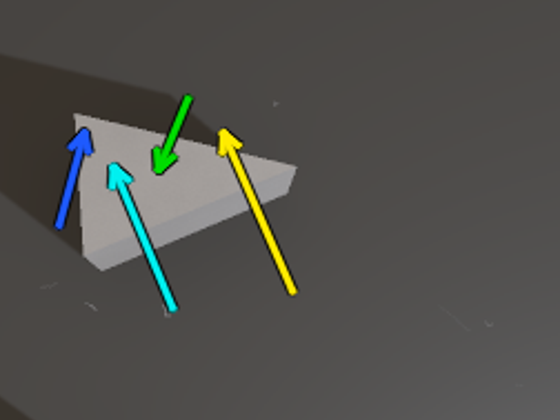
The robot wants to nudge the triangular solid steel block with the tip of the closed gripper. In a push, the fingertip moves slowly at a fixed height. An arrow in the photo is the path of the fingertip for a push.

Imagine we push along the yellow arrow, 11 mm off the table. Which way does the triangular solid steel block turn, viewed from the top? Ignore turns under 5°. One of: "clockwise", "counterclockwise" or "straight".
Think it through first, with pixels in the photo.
The push goes from (292, 291) to (223, 133).
In the photo, it goes mostly up.
The center of mass is at (156, 191). Projected to the push's height, it's at (158, 197).
The push's line passes right of the center of mass.
Pushing up, right of the center of mass, turns it counterclockwise.
Answer: counterclockwise
